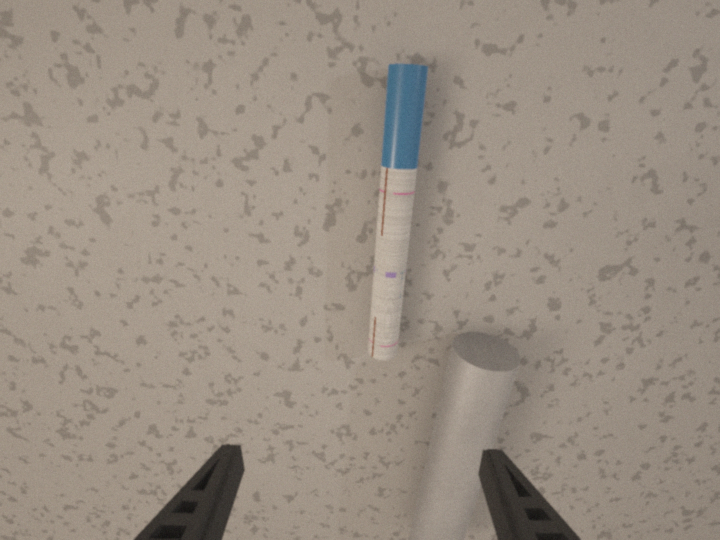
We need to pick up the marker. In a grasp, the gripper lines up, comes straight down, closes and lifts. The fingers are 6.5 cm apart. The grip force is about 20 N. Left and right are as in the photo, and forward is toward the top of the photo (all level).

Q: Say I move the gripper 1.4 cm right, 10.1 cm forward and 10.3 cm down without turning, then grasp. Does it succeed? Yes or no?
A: Yes
